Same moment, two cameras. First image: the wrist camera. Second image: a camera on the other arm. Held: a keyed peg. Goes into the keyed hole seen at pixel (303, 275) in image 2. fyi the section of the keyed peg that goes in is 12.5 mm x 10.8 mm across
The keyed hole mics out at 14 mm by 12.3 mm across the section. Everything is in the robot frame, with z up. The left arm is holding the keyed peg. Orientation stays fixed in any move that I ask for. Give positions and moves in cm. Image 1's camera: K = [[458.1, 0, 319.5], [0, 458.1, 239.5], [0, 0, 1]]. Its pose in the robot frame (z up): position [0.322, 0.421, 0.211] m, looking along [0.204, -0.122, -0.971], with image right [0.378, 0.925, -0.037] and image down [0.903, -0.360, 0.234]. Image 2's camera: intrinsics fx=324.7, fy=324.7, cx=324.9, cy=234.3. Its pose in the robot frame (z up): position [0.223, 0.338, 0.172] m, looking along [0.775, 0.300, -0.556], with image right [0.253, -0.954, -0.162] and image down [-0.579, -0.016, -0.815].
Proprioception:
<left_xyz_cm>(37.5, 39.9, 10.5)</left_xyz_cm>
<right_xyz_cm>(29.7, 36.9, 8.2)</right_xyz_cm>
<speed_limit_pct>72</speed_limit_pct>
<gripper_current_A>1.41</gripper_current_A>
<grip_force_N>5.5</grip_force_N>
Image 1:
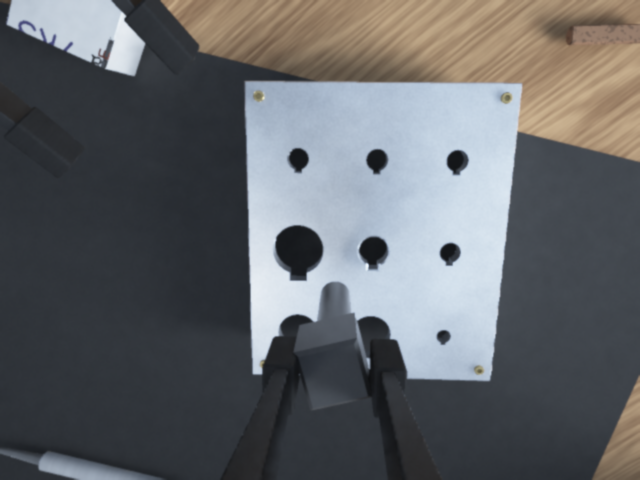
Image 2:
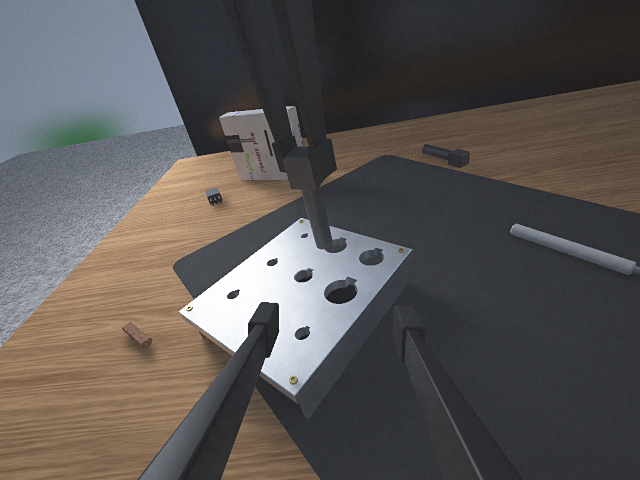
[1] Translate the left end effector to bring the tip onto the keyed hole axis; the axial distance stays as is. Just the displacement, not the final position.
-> (-0.3, 1.8, 0.0)
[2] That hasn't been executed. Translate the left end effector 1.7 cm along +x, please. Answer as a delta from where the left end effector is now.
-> (1.7, 0.0, 0.0)
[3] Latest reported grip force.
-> 5.5 N
